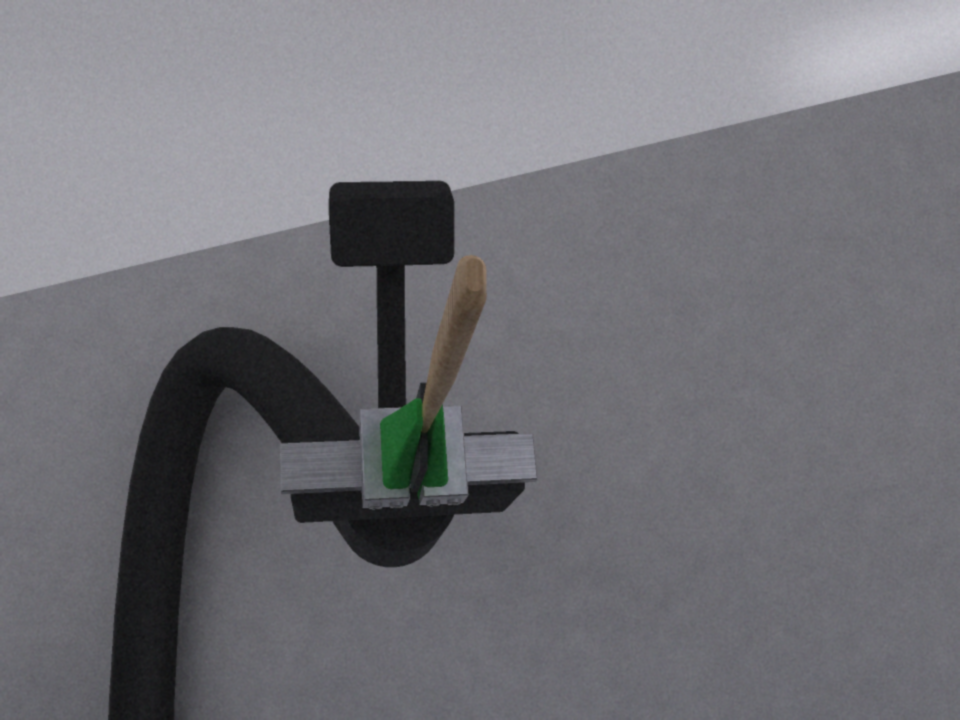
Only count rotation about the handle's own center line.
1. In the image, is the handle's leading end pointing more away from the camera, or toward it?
toward
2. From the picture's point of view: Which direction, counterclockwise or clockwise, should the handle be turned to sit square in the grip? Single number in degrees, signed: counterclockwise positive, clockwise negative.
3.6
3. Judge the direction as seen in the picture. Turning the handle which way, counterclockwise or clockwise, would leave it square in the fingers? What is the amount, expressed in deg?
counterclockwise, 3.6 deg
